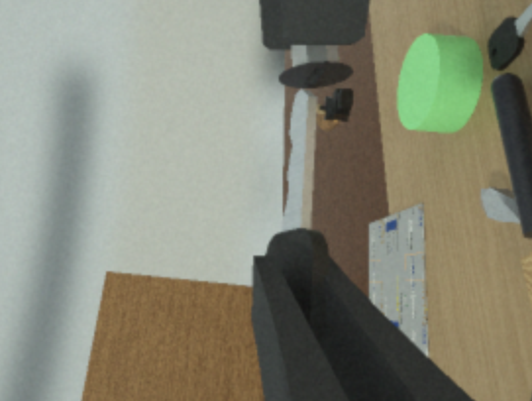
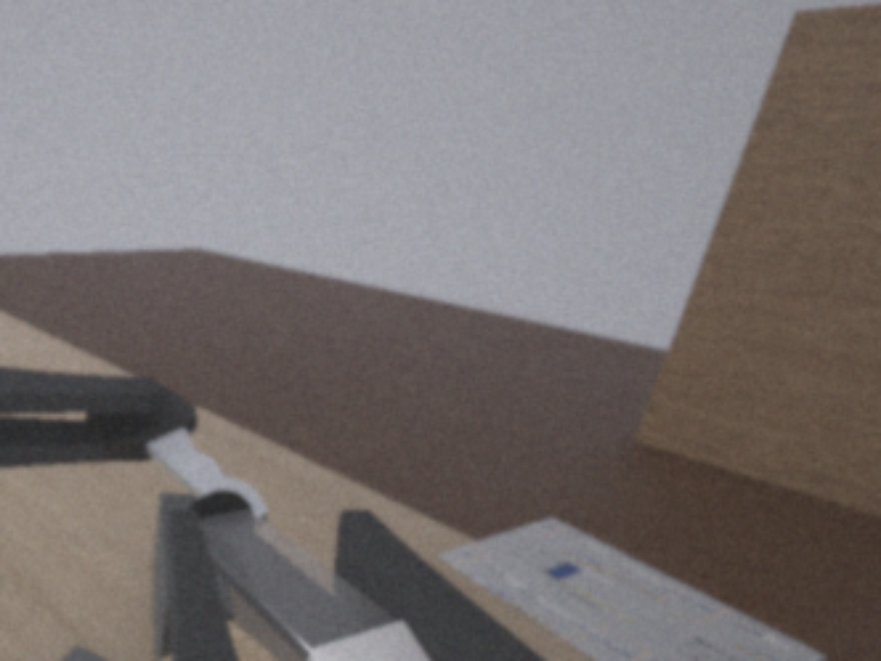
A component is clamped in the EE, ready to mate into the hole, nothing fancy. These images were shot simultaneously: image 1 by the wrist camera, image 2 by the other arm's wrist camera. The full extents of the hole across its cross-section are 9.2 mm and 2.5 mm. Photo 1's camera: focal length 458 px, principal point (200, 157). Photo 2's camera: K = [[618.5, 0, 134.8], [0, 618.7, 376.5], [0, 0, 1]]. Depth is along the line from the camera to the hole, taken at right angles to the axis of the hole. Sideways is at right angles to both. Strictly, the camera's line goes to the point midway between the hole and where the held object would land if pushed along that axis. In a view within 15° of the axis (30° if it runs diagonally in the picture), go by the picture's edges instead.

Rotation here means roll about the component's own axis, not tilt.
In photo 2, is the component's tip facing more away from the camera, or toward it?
Toward

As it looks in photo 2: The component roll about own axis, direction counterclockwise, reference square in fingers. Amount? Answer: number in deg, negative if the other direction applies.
15
